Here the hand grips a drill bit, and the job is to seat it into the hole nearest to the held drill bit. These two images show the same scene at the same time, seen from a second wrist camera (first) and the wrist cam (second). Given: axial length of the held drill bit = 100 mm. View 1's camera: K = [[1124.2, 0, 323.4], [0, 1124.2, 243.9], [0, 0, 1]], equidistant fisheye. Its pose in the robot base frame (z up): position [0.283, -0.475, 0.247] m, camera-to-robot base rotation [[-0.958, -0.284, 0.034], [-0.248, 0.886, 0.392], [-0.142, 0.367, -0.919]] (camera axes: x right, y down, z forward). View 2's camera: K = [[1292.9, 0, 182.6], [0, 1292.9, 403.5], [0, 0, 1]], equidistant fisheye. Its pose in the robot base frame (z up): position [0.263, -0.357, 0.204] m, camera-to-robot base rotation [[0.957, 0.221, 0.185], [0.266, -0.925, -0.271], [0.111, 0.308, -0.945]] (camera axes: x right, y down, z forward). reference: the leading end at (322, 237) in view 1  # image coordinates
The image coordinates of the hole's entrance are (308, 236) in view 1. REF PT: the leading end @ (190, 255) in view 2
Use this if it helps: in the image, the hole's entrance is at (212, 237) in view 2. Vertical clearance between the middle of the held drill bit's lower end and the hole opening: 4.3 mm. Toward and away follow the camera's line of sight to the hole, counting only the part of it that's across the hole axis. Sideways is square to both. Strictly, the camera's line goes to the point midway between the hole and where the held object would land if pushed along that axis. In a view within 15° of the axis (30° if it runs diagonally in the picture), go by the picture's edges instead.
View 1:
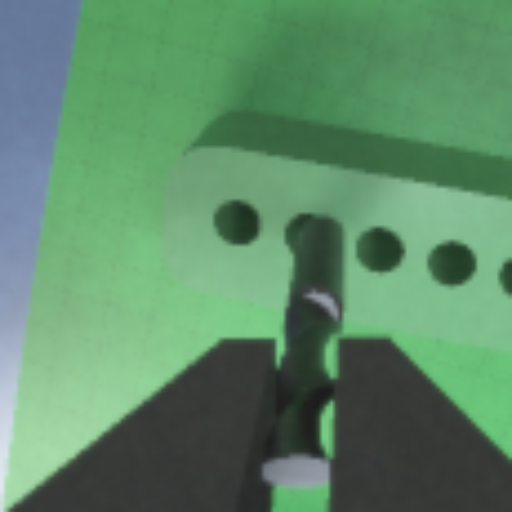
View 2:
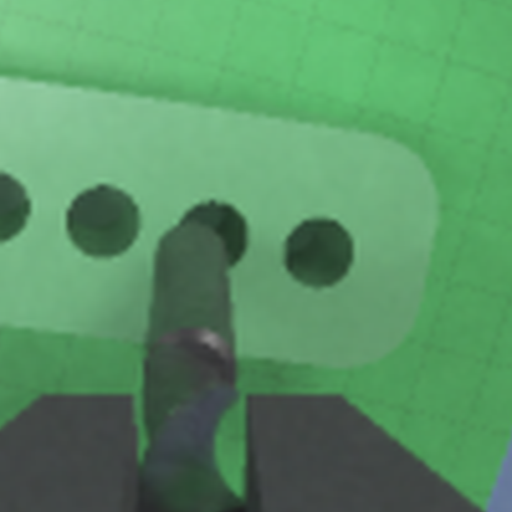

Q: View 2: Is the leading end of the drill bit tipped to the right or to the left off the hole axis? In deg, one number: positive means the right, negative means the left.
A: 6.7
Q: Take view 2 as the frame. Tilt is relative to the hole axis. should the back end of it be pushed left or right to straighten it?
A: right
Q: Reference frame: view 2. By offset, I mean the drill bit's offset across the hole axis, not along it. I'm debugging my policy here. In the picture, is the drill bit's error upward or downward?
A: Downward
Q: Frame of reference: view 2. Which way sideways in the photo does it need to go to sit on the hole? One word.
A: right
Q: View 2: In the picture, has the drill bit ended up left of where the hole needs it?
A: Yes
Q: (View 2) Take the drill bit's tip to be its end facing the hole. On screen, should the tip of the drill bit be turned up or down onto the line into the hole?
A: down
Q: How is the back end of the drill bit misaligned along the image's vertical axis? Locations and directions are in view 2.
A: Tilted down
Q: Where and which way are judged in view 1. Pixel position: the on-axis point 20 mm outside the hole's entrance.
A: (292, 273)
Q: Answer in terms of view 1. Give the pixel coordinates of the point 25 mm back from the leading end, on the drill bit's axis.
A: (318, 276)
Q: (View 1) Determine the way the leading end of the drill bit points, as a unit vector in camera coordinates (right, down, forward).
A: [0.03, -0.30, 0.95]
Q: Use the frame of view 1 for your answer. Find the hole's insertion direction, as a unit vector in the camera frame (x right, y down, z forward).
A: [0.14, -0.37, 0.92]
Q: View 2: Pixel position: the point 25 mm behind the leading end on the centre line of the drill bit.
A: (190, 314)
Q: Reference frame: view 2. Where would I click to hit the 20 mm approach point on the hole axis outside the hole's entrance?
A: (234, 267)
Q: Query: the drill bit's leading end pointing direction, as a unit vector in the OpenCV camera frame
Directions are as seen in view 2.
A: [0.01, -0.38, 0.92]
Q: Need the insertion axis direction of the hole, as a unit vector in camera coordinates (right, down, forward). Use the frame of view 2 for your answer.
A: [-0.11, -0.31, 0.94]
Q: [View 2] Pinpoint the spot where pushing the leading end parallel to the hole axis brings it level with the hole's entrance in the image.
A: (187, 249)
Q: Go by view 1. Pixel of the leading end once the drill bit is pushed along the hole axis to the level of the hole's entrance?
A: (324, 229)
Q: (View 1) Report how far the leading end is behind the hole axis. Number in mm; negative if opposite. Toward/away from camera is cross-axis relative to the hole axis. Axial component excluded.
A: -2.9
